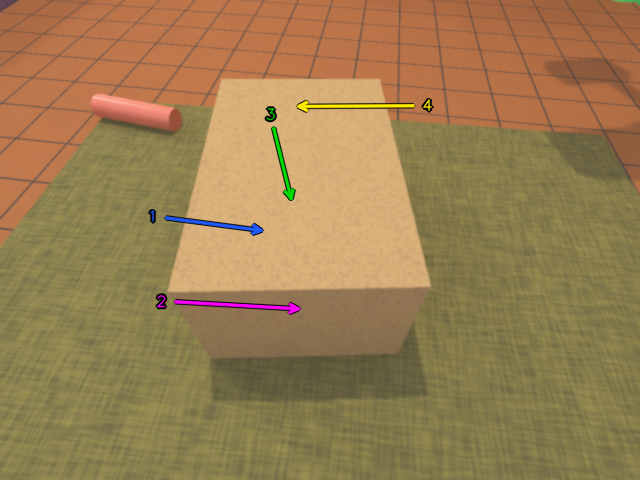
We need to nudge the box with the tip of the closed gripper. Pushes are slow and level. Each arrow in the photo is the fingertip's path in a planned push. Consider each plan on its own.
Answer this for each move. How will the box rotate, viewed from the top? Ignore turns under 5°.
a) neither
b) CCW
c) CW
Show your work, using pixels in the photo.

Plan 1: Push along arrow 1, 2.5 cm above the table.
Center of mass: (302, 206)
Path: (166, 218) to (261, 230)
Looking along the push, its line passes 1.3 cm right of the center of mass.
Pushing on the right turns it counterclockwise.
Answer: b

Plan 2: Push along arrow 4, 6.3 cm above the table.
Center of mass: (302, 206)
Path: (413, 105) to (298, 106)
Looking along the push, its line passes 5.9 cm right of the center of mass.
Pushing on the right turns it counterclockwise.
Answer: b
